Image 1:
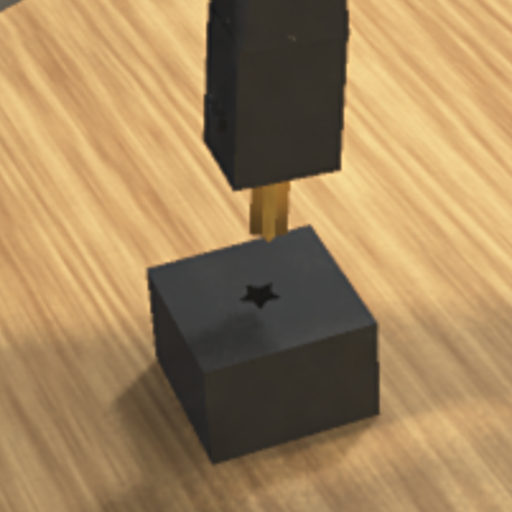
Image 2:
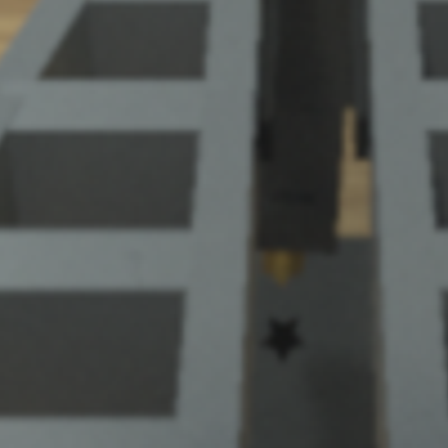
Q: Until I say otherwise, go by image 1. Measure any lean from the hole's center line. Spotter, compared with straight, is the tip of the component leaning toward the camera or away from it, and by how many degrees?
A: Away from the camera, 2°
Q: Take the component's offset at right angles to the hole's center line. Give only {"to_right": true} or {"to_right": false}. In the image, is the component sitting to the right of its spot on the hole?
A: {"to_right": true}
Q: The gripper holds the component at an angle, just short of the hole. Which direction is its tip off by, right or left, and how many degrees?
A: Left, 5 degrees
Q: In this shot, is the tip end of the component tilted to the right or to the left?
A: It's tilted to the left.
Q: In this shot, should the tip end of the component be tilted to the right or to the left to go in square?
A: It should be tilted to the right.
